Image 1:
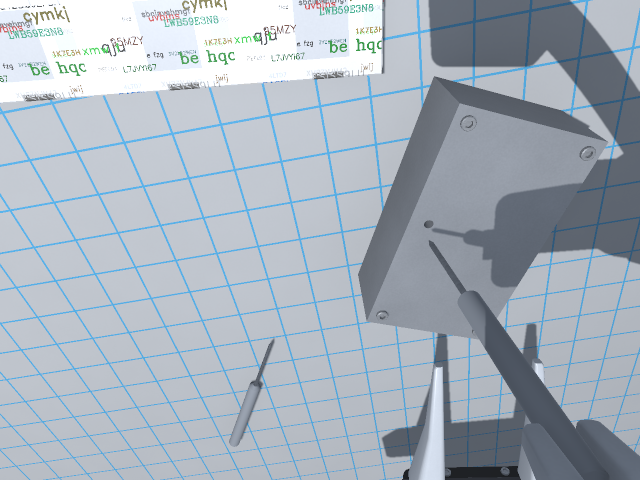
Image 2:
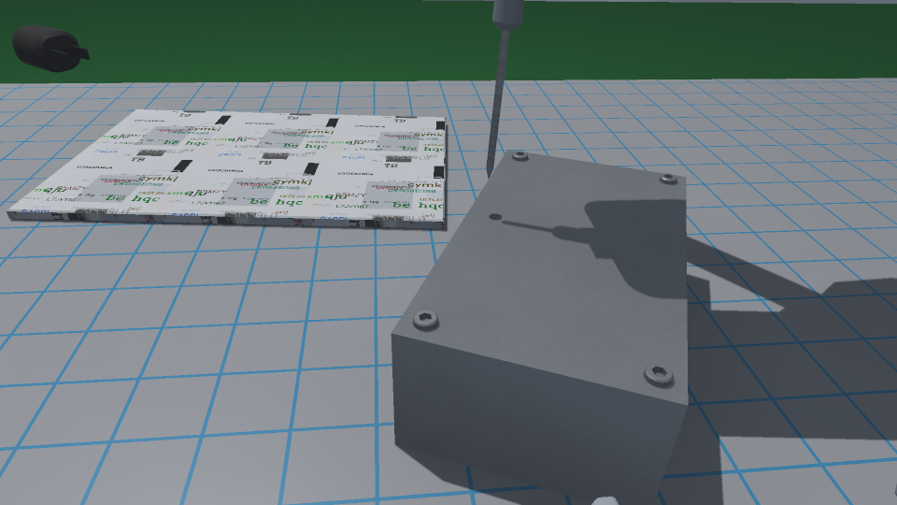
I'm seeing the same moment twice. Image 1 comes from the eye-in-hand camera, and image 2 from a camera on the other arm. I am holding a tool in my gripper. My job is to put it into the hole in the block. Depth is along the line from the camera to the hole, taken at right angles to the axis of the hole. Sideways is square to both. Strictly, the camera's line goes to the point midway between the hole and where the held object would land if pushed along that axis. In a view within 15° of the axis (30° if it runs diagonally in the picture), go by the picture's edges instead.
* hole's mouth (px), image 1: [428, 224]
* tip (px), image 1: [429, 240]
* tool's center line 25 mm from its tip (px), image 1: [452, 275]
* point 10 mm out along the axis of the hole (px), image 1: [435, 238]
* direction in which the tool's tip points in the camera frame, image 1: [-0.09, -0.45, 0.89]
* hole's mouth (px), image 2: [495, 216]
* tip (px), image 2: [488, 178]
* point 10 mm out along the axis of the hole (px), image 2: [498, 184]
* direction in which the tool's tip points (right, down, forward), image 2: [-0.08, 0.90, 0.44]
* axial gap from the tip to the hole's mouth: 11.4 mm
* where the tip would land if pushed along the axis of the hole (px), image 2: [486, 216]
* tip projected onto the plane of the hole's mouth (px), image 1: [422, 224]

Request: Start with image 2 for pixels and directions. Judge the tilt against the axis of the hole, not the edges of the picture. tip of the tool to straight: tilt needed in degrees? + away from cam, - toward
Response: +7.0°

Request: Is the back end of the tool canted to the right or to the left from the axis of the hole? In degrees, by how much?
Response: 2.5 degrees right

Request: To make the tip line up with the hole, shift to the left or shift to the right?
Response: right

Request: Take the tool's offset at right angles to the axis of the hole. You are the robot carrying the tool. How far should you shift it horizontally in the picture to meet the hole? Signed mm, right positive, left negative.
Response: +2.7 mm

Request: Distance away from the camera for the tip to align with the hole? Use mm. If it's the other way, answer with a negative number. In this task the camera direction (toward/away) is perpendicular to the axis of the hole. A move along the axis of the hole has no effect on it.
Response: 0.0

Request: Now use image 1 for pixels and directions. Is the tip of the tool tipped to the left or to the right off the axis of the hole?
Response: left

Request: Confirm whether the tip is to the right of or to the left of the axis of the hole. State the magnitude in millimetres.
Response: 2.3 mm left

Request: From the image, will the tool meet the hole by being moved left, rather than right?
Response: No
